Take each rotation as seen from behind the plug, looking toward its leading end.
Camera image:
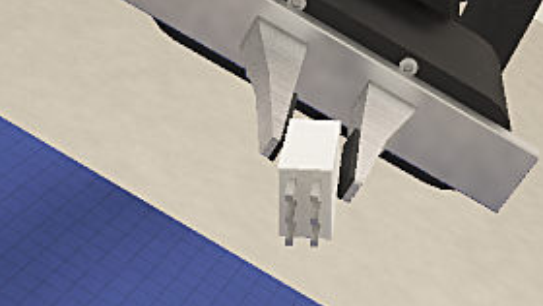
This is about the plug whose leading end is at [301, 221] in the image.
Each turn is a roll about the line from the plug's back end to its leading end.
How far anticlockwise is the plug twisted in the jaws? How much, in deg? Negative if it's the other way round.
-30

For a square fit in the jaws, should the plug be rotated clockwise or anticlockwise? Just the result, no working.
Anticlockwise

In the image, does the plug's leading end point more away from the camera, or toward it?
Toward
